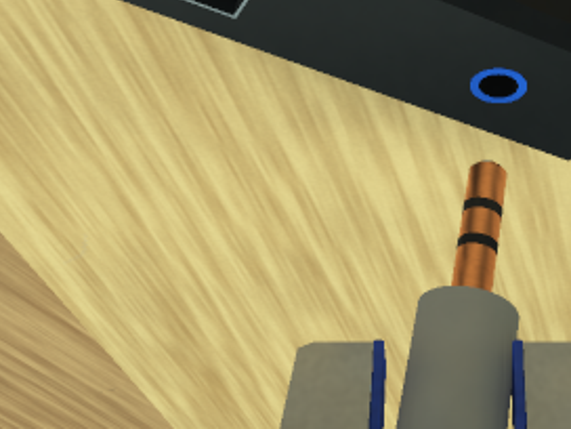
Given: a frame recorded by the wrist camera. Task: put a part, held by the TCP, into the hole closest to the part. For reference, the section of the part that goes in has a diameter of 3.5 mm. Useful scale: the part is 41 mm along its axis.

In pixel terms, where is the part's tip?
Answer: (488, 168)

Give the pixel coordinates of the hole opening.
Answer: (498, 85)

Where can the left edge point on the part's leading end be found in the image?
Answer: (475, 166)

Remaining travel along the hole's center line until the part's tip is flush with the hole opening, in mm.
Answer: 11.8 mm

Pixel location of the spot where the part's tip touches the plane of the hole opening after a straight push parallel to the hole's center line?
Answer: (490, 65)

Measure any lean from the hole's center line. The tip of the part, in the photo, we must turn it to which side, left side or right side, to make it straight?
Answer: left

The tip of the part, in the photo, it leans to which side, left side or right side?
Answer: right

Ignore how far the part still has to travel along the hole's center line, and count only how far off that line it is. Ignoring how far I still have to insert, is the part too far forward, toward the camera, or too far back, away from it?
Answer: It's too far forward.

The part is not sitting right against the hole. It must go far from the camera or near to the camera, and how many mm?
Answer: Far from the camera, by 3.4 mm.

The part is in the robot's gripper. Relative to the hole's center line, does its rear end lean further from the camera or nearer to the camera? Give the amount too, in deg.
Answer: 1° nearer

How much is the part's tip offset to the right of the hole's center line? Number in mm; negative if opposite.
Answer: -0.9
